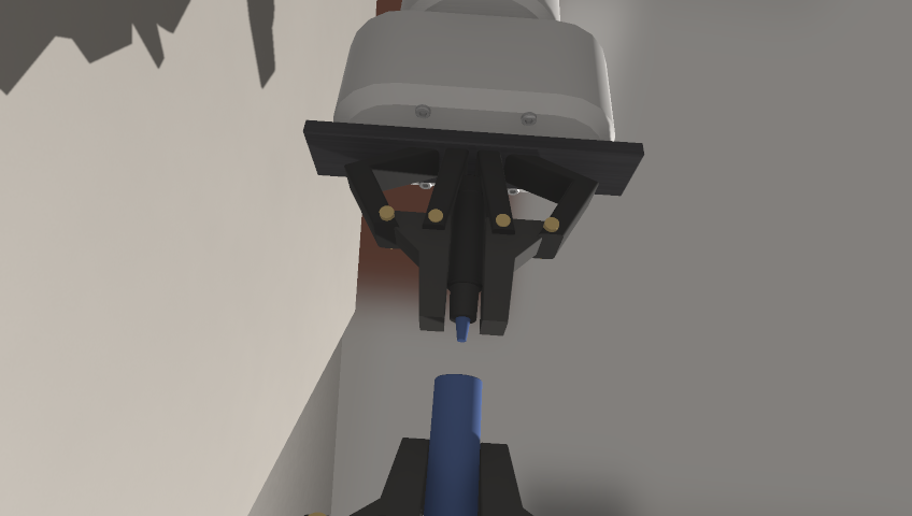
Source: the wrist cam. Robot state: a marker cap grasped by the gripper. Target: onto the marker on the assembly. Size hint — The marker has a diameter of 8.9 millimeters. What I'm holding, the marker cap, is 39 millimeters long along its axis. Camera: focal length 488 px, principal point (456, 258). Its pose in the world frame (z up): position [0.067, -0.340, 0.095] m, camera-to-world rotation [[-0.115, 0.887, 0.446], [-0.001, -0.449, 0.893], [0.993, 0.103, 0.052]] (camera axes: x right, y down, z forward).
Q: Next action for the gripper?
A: It's lined up and straight, so slide it straight on.
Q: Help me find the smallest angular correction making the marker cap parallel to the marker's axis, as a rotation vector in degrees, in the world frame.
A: [0, 0, 0]
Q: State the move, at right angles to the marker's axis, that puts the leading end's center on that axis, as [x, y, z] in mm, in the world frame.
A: [0.1, 0.1, 0.3]
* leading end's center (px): (458, 380)
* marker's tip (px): (461, 340)
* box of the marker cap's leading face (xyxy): [434, 373, 482, 386]
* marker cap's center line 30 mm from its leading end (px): (451, 501)
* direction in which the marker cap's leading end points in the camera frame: [0.06, -0.88, 0.48]
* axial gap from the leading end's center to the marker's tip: 11 mm
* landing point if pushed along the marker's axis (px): (460, 340)
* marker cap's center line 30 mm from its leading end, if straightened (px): (451, 501)
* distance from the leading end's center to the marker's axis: 0 mm
